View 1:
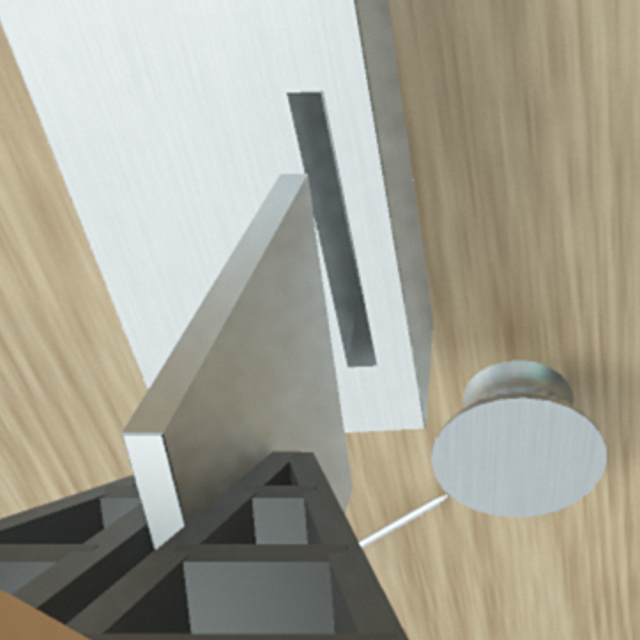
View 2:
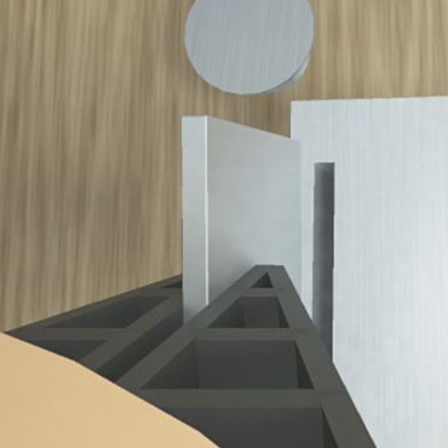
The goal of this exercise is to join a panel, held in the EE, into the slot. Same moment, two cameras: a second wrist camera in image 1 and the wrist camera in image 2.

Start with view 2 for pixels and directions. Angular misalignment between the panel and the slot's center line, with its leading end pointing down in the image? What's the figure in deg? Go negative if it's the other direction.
-10
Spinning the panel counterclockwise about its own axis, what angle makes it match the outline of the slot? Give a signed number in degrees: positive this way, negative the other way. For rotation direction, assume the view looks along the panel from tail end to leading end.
1
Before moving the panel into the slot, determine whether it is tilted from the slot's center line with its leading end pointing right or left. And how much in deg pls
3° left
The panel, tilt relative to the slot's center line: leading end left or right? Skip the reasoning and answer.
Left
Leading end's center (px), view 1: (320, 343)
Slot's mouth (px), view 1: (336, 243)
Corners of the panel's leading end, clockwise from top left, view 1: (280, 173), (307, 173), (352, 486), (330, 486)
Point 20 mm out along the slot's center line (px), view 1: (321, 329)
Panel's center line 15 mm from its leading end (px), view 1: (295, 406)
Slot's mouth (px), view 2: (323, 268)
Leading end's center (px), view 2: (293, 261)
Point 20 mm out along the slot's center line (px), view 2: (299, 261)
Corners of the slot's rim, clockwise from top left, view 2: (314, 162), (335, 162), (332, 378), (310, 379)
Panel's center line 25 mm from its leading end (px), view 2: (259, 276)
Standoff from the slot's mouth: 23.4 mm
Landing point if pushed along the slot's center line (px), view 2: (322, 269)
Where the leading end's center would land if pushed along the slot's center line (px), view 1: (338, 242)
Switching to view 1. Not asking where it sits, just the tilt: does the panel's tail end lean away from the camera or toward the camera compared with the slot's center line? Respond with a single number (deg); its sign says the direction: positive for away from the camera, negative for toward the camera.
-9
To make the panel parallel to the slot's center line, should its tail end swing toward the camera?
No
